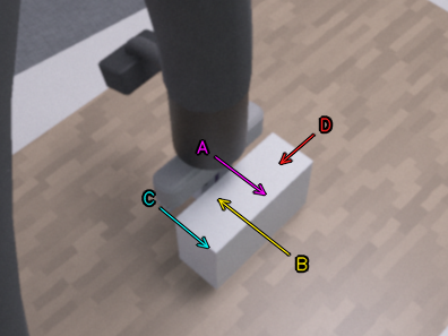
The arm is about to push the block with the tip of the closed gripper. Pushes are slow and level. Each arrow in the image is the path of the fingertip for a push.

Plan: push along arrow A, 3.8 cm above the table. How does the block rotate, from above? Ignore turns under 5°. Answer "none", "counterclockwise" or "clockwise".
clockwise
